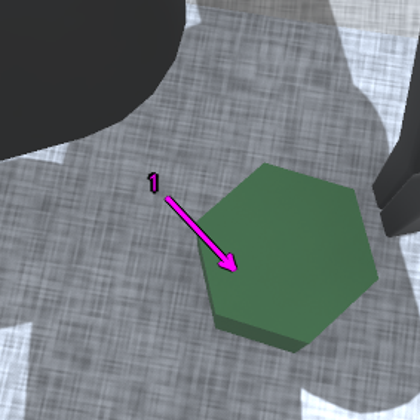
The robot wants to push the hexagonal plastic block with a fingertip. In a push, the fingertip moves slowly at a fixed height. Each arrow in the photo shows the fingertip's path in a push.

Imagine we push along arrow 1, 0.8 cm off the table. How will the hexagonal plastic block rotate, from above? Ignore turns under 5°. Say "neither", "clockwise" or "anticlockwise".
anticlockwise
